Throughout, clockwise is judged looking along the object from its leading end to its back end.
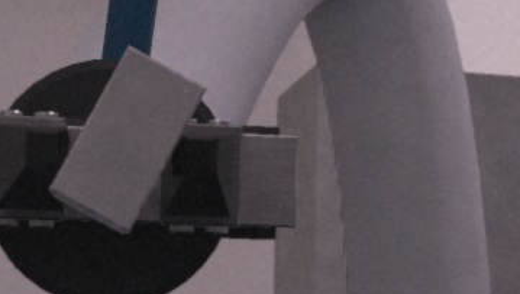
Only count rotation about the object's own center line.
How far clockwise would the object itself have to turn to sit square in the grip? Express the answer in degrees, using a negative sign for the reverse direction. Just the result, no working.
-26
